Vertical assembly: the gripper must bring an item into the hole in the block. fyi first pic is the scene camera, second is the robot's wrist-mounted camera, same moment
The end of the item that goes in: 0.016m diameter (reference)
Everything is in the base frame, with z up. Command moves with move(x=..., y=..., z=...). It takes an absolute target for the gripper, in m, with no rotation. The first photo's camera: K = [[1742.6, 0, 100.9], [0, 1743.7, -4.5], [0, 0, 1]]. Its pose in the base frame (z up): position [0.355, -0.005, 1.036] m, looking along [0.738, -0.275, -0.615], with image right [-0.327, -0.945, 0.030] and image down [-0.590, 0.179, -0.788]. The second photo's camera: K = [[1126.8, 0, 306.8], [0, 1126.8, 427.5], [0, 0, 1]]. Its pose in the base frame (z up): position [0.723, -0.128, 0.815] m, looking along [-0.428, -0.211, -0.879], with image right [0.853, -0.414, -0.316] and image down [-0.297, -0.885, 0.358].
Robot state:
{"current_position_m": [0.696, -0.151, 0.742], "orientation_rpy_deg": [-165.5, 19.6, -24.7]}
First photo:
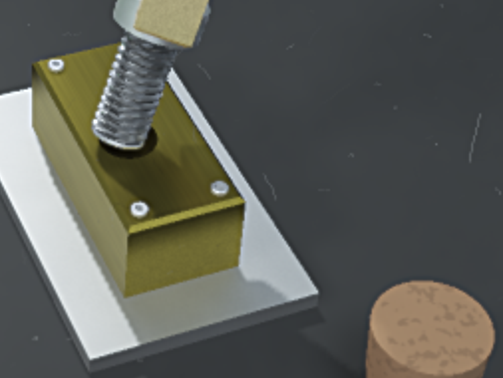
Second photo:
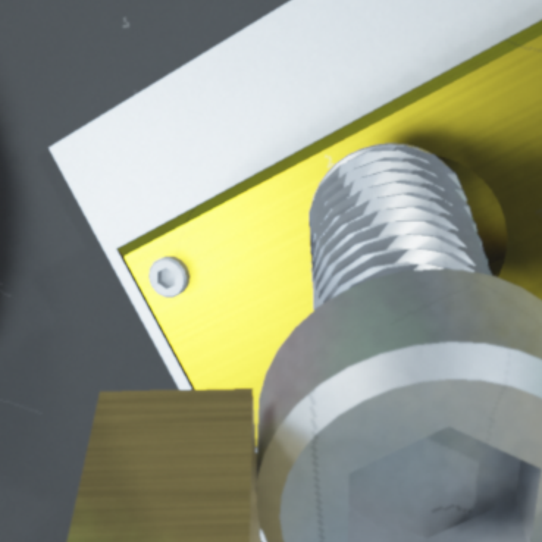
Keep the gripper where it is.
move(x=0.696, y=-0.151, z=0.742)
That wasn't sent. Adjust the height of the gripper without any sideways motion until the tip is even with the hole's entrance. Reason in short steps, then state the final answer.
Now at [0.696, -0.151, 0.742]
Move by [0.000, 0.000, -0.003]
x: 0.696 + 0.000 = 0.696
y: -0.151 + 0.000 = -0.151
z: 0.742 - 0.003 = 0.739
=> move(x=0.696, y=-0.151, z=0.739)
